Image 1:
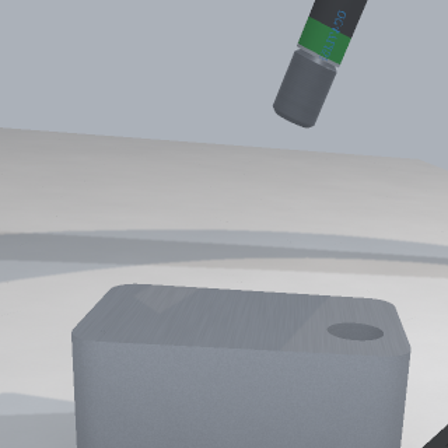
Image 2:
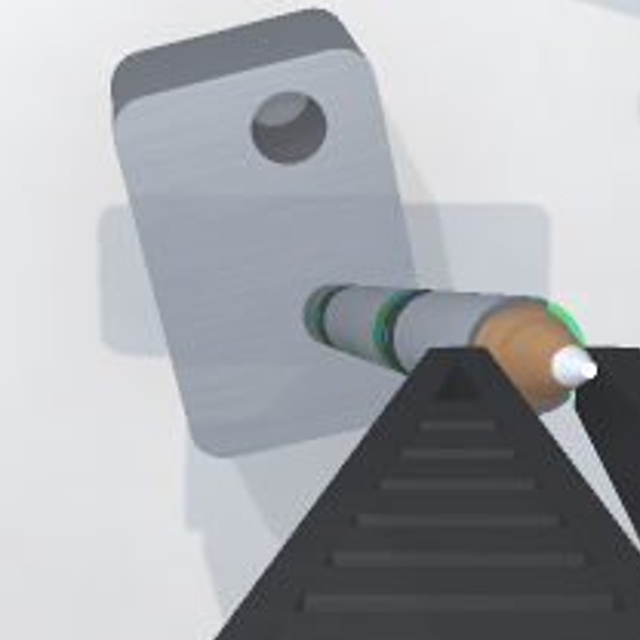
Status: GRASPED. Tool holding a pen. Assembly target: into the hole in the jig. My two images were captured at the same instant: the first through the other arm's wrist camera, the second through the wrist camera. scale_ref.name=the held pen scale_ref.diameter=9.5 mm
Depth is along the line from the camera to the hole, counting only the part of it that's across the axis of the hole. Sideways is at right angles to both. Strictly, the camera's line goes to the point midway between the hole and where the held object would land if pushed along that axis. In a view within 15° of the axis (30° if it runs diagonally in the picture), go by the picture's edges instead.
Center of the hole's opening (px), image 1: [355, 331]
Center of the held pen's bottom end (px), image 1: [291, 120]
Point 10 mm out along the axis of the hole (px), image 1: [358, 289]
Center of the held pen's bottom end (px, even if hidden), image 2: [333, 315]
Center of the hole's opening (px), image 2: [289, 128]
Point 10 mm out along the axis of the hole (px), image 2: [295, 143]
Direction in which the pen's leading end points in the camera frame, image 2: [0.03, 0.00, 1.00]
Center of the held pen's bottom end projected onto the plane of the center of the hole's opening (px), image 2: [298, 219]
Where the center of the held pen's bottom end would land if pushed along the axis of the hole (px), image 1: [282, 324]
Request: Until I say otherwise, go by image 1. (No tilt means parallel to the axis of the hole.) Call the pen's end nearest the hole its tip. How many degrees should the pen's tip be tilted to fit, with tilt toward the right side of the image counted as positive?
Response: 20.1°
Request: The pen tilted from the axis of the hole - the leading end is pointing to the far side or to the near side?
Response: Far side
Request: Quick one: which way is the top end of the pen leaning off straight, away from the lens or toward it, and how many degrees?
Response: Toward the lens, 3.4°
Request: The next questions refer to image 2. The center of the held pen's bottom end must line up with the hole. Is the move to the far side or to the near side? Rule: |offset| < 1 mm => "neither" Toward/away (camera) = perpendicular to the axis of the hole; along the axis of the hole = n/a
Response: Near side
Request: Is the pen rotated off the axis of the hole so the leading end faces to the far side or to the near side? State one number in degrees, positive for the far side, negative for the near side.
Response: 19.3
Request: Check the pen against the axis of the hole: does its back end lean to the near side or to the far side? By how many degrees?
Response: Near side, 19.3 degrees
